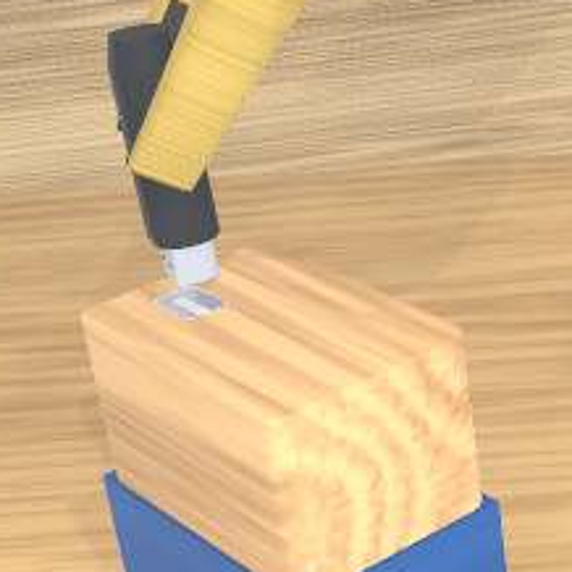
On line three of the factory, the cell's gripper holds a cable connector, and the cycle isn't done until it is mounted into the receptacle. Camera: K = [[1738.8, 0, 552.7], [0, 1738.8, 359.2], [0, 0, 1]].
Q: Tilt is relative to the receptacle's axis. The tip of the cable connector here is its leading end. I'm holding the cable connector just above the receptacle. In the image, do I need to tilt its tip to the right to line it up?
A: No

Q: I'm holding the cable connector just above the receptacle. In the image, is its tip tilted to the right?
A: Yes

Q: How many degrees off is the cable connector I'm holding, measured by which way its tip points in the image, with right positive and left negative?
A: 2°

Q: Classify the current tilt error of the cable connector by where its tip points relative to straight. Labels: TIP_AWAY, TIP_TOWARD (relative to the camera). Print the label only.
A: TIP_TOWARD

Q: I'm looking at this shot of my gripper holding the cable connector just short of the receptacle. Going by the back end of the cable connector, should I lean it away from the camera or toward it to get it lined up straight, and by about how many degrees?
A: Toward the camera, 5°

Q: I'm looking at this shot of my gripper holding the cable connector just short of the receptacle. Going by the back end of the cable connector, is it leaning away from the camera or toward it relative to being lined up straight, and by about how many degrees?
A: Away from the camera, 5°

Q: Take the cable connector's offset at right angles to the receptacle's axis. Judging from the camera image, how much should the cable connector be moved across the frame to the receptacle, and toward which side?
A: 1 mm toward the left

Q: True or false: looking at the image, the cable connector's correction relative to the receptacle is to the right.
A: False

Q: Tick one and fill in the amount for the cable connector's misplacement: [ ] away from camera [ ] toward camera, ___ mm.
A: Toward camera, 4 mm

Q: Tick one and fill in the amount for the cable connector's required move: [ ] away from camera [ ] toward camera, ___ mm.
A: Away from camera, 4 mm
